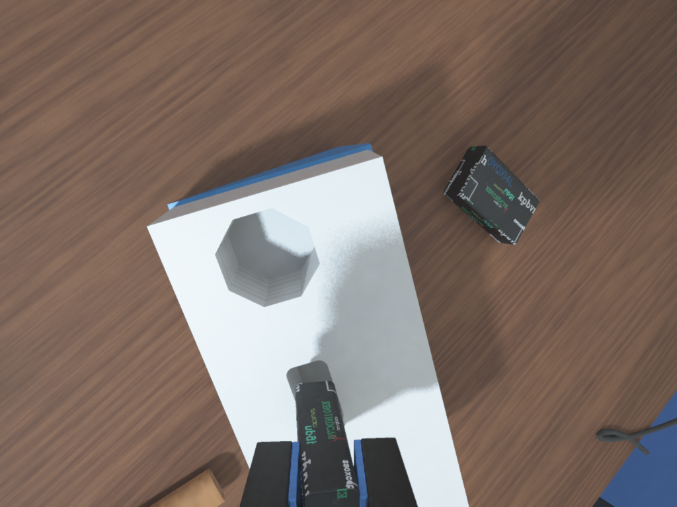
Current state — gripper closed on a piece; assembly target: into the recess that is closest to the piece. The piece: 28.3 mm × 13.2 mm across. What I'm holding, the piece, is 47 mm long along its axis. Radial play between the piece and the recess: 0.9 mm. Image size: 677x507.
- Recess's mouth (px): (316, 399)
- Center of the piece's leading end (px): (316, 418)
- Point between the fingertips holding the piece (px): (327, 473)
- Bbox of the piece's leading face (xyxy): [294, 379, 336, 456]
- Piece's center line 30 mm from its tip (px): (325, 485)
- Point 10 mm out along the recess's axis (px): (317, 417)
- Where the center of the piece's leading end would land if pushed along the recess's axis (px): (314, 400)
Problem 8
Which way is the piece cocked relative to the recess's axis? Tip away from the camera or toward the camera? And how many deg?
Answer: Away, 1°
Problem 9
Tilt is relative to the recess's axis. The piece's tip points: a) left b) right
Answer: a
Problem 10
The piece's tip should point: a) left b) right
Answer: b
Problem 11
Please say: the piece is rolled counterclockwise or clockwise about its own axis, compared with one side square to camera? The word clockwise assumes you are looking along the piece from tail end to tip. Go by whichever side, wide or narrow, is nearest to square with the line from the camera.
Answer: Clockwise
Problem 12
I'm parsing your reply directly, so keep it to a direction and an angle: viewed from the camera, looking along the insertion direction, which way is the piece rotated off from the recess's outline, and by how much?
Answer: clockwise 15°
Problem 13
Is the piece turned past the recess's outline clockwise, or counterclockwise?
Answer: clockwise
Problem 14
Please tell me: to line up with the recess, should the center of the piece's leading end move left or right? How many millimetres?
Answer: Right, 0.7 mm
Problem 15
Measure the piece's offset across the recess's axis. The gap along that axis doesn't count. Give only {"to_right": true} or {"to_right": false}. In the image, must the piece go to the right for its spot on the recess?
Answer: {"to_right": true}
